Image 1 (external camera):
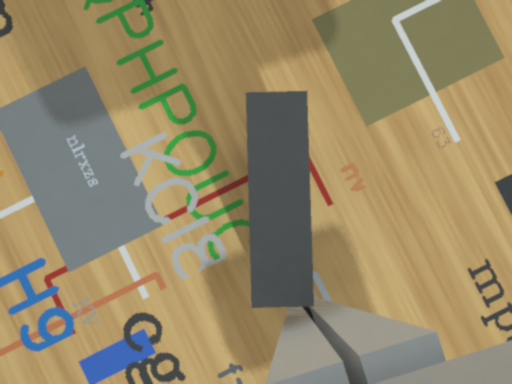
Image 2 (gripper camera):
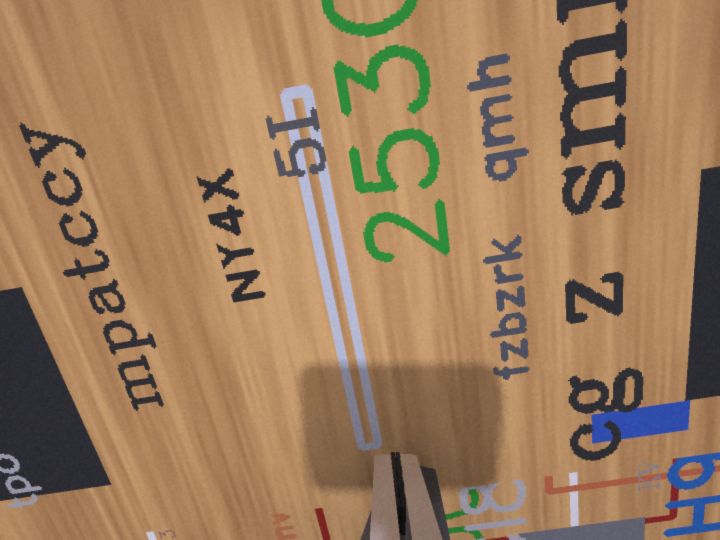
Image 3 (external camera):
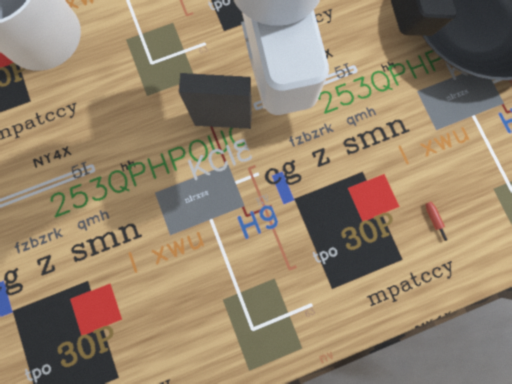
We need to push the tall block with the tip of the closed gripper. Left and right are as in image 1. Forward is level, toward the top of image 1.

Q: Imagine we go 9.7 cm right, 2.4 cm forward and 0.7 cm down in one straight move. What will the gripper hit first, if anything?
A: Nothing
